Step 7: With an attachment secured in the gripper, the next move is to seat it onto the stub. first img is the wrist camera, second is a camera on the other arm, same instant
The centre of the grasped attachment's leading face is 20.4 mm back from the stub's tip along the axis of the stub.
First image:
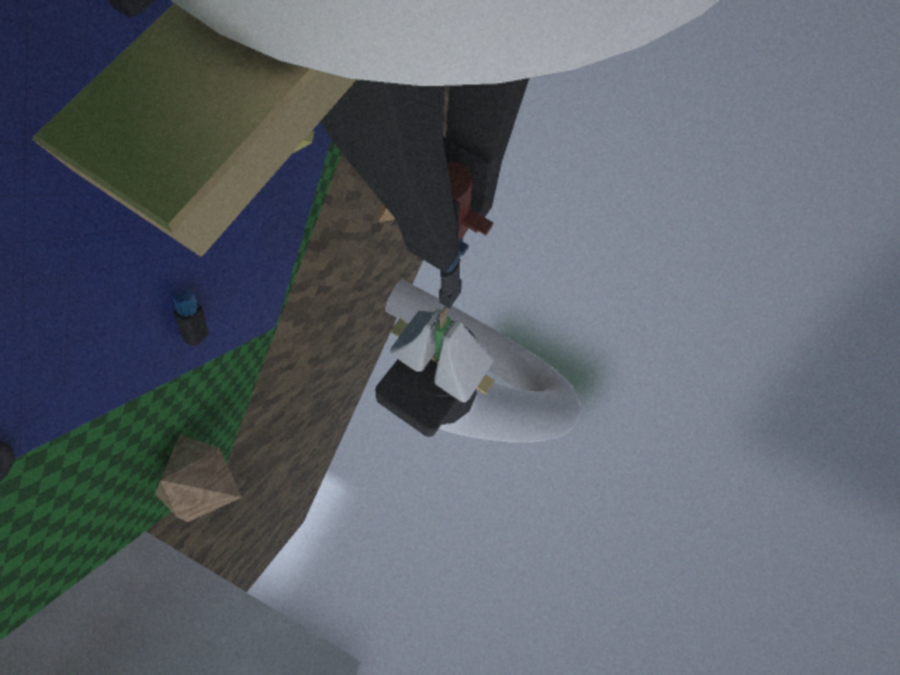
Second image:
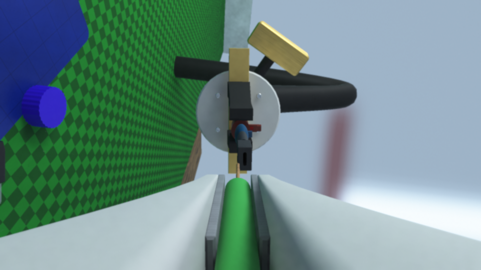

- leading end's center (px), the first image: (450, 297)
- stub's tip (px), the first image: (443, 309)
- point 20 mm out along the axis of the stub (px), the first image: (444, 295)
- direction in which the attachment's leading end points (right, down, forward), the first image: [0.02, 0.27, 0.96]
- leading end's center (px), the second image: (244, 159)
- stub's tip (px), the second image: (237, 170)
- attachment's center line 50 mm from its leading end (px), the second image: (241, 136)
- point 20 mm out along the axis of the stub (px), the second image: (237, 157)
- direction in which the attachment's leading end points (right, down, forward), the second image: [0.03, 0.20, -0.98]
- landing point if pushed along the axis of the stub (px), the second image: (246, 172)
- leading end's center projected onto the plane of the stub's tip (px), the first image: (449, 311)
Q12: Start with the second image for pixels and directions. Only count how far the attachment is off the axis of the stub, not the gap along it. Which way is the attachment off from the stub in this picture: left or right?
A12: right
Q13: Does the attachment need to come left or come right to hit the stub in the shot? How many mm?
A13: Left, 2.9 mm
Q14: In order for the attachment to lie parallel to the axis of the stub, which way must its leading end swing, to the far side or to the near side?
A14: near side
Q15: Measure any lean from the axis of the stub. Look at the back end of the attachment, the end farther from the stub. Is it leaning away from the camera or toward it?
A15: Toward it
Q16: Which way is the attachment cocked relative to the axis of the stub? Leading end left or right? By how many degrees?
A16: right, 1°
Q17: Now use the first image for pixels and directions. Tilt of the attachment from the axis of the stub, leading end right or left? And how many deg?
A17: right, 2°
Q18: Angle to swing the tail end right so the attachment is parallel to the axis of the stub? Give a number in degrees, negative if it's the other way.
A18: 2
